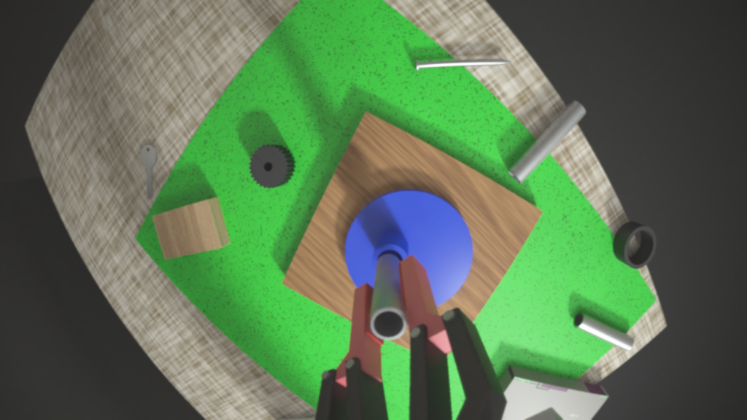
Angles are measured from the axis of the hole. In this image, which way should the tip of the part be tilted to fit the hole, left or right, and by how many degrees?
Right, 3 degrees

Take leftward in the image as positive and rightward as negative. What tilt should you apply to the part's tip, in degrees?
-3°

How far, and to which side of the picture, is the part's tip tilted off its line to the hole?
3° to the left

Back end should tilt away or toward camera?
away

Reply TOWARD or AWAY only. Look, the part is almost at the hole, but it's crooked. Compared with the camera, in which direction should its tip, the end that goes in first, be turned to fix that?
TOWARD

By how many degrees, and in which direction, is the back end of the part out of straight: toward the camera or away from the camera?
3°, toward the camera
